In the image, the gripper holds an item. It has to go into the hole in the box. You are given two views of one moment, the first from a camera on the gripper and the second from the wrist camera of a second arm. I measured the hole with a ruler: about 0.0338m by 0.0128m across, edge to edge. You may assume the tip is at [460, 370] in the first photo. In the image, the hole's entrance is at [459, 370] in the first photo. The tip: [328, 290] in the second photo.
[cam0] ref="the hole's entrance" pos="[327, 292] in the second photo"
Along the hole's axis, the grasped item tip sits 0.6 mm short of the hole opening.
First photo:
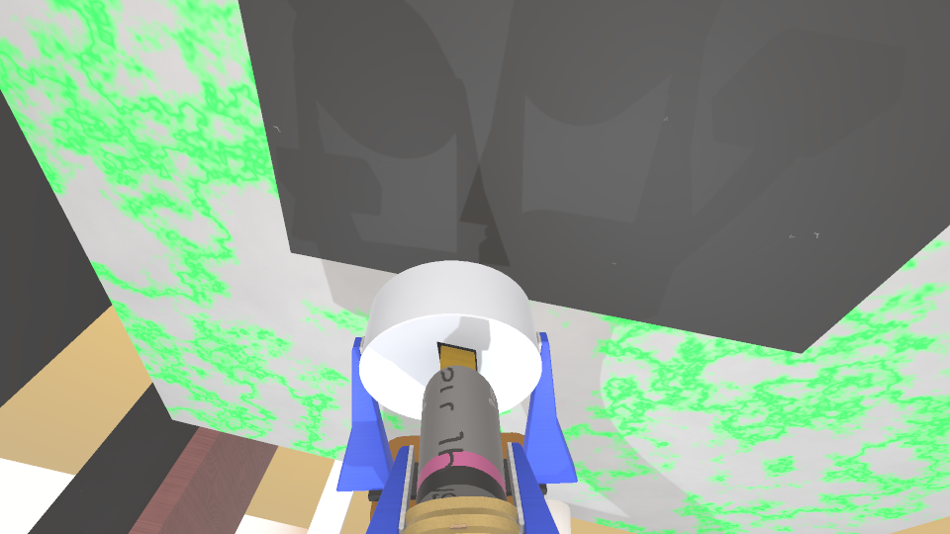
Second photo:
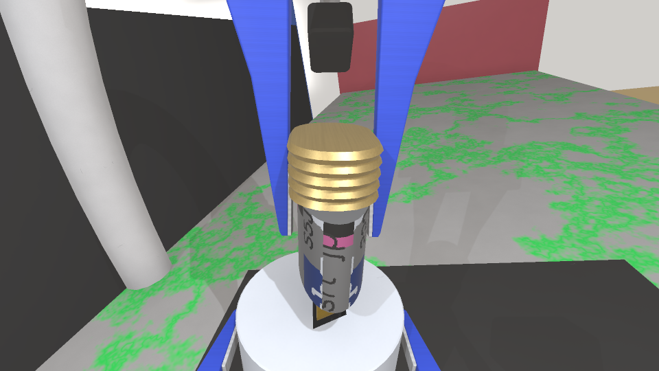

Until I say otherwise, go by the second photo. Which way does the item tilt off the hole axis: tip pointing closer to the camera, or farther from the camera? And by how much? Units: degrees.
0 degrees
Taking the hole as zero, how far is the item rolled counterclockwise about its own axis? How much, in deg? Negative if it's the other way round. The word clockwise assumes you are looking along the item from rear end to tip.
0
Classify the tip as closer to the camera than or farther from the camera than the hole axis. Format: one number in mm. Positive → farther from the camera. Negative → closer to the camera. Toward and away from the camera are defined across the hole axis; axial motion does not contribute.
0.8
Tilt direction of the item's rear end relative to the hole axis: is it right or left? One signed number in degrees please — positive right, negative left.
0
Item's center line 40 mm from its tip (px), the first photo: [462, 491]
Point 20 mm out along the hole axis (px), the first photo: [460, 423]
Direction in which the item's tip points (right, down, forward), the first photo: [-0.04, -0.65, 0.76]
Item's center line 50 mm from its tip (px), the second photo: [332, 179]
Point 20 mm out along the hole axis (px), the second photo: [329, 253]
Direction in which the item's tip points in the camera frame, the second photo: [-0.02, 0.91, 0.42]
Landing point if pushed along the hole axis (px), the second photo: [328, 291]
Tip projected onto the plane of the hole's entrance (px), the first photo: [460, 369]
